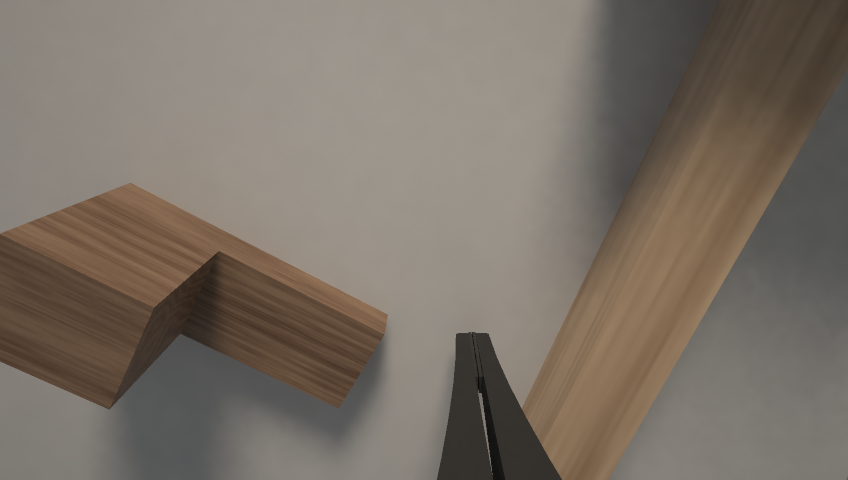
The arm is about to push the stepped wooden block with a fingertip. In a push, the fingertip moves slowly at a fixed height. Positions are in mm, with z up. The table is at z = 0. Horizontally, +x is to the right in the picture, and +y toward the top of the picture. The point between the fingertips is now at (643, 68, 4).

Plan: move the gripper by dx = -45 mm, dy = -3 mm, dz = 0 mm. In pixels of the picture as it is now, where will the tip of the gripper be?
(318, 347)

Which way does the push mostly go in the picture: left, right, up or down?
left

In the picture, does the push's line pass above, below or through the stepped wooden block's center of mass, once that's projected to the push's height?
Below it

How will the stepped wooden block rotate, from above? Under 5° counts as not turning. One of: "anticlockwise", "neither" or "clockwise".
clockwise
